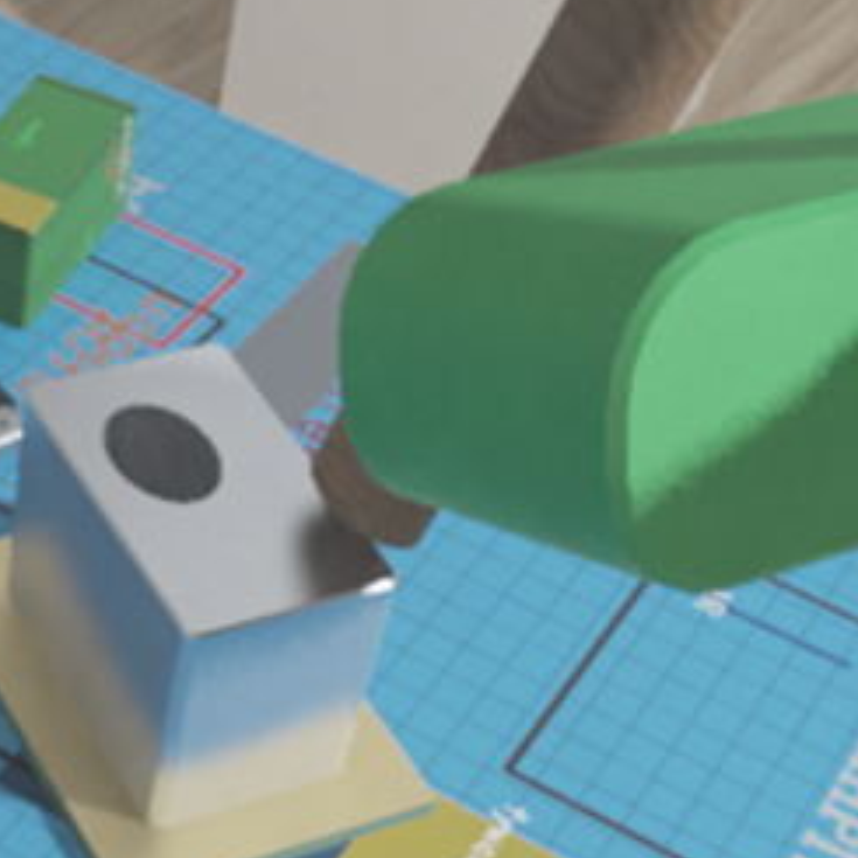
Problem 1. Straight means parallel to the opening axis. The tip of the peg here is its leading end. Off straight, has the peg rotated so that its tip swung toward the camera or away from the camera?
Toward the camera
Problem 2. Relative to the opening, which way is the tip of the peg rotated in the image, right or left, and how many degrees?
Left, 15 degrees
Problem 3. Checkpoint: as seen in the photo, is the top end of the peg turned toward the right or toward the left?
right
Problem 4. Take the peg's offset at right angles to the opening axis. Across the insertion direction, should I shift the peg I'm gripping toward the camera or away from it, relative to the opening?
I should shift it away from the camera.
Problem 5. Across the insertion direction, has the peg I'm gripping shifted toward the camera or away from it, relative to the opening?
It has shifted toward the camera.
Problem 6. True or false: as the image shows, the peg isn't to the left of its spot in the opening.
True
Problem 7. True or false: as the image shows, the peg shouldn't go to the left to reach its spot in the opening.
False
